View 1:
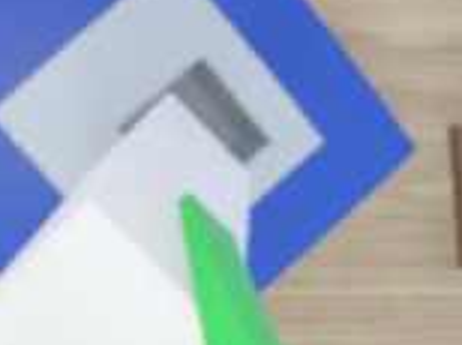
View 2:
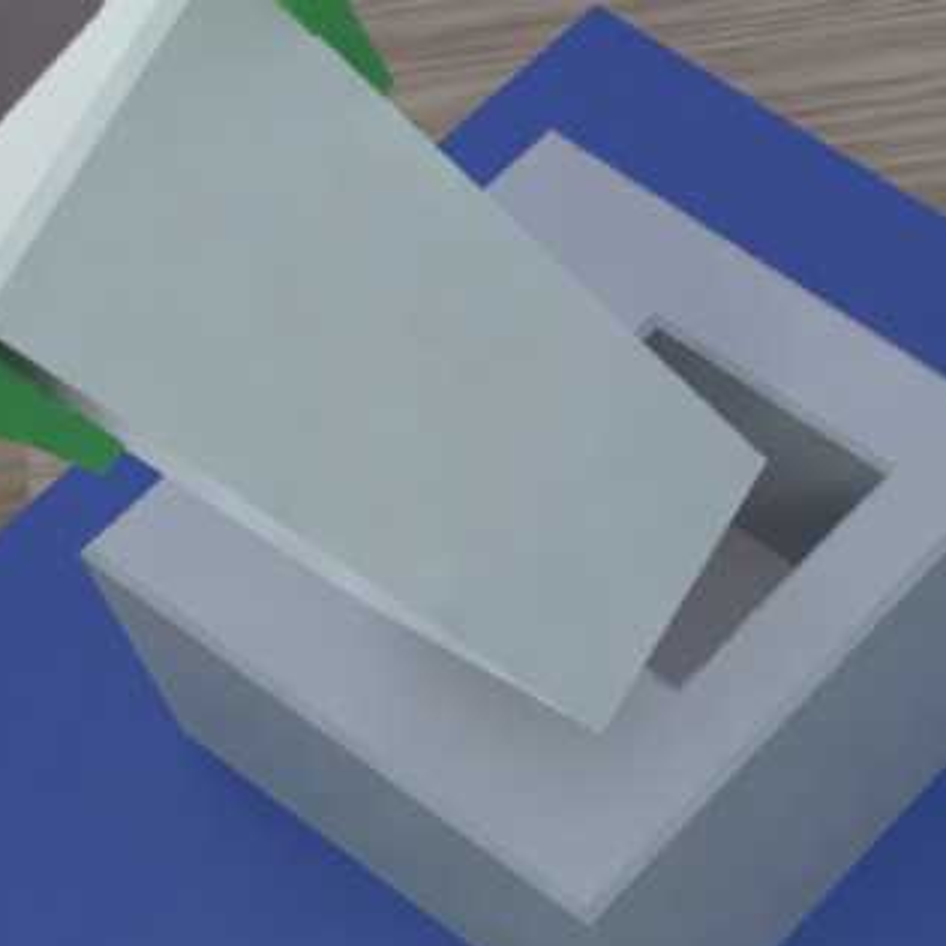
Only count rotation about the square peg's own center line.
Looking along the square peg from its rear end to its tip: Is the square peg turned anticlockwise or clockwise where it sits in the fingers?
anticlockwise
